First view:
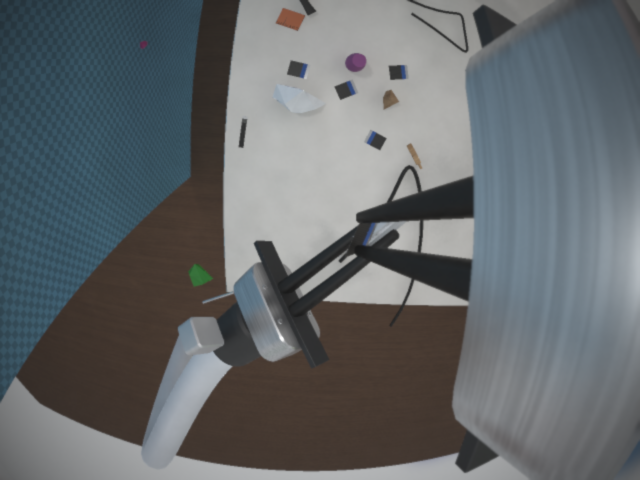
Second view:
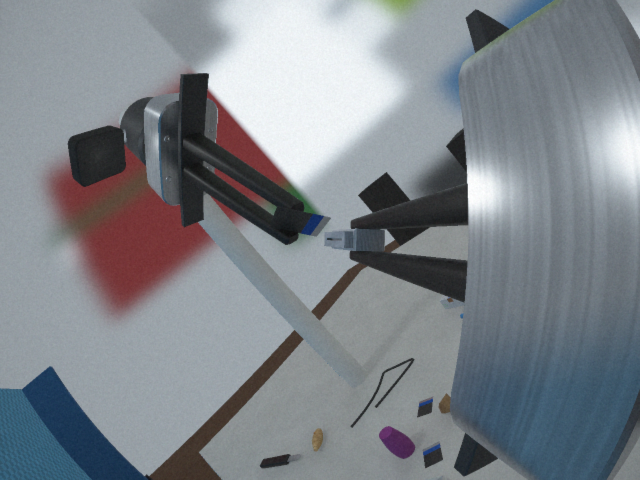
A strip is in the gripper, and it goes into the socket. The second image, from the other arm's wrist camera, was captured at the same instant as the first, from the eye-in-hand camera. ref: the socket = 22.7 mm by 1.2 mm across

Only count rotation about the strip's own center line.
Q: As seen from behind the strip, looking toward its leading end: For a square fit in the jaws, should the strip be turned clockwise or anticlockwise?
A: anticlockwise
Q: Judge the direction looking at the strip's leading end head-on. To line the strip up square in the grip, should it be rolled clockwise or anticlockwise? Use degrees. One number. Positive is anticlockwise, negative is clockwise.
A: -26
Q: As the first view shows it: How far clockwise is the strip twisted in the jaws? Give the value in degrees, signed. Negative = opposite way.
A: 26
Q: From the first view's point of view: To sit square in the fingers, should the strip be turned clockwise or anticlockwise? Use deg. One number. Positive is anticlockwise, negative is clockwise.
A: 26
